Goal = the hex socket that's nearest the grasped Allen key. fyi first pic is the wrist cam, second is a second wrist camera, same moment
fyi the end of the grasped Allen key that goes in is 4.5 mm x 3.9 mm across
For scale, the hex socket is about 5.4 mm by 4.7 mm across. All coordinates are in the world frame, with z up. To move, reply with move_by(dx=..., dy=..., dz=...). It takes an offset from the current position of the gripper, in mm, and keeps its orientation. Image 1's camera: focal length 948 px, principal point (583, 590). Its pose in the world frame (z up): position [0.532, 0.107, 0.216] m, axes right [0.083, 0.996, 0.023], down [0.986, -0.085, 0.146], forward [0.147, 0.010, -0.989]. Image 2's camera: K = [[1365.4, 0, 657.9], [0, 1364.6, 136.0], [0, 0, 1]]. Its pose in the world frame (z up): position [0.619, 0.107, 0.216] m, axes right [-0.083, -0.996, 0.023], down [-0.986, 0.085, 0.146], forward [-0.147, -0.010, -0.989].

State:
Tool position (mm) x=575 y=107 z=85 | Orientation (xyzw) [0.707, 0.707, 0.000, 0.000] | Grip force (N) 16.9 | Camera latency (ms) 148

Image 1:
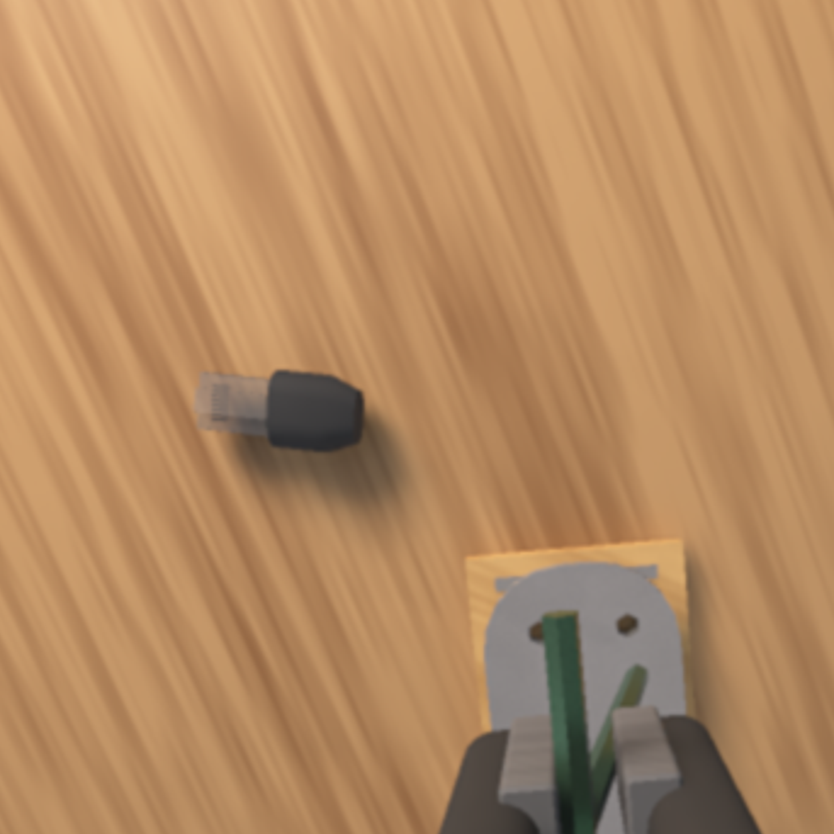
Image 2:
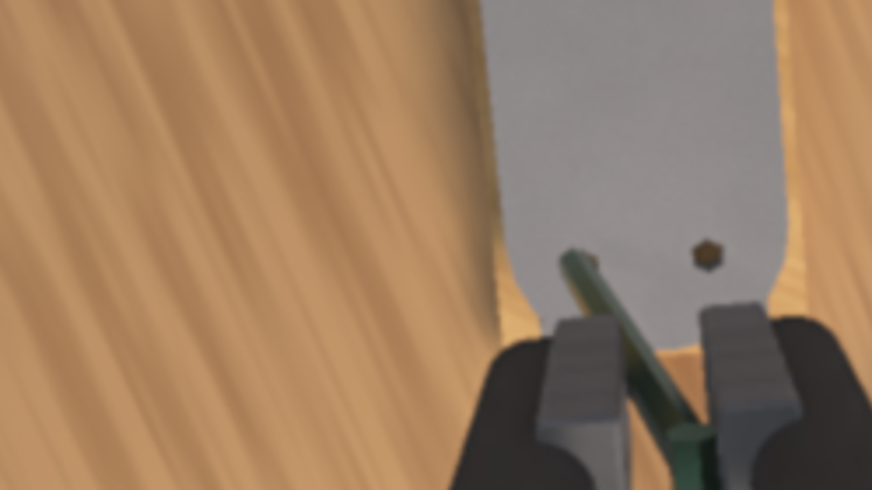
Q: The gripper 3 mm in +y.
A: move_by(dx=0, dy=3, dz=0)
